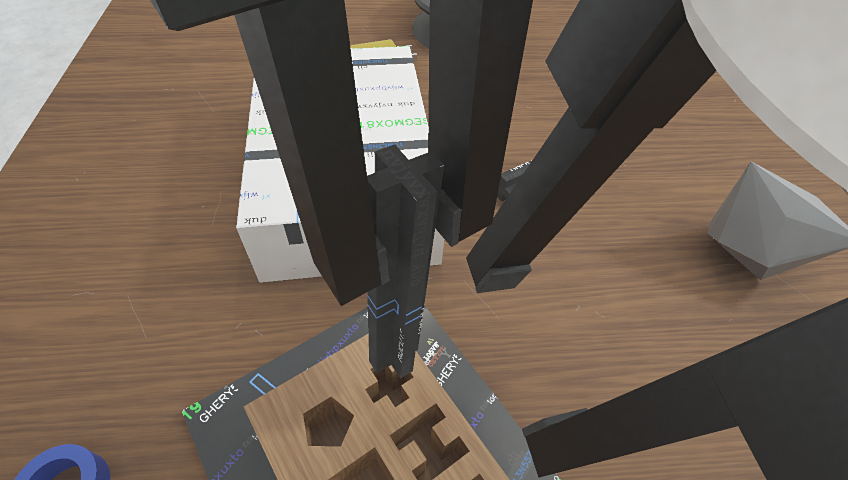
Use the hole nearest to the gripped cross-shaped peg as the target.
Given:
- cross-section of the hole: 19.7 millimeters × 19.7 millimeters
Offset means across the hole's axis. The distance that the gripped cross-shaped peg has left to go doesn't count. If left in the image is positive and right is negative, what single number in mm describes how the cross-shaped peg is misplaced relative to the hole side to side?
-2.1 mm

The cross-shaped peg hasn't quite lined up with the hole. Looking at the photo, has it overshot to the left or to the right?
It has overshot to the right.

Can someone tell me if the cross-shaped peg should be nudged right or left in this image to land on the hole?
It should be nudged left.

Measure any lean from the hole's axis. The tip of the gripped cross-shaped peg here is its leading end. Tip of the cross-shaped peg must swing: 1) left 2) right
2

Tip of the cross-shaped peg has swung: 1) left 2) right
1

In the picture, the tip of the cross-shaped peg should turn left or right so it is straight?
right

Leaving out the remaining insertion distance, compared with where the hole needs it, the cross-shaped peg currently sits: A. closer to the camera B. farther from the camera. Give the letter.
B

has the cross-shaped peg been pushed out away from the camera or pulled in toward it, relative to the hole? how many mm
pushed out away from the camera, 1.2 mm
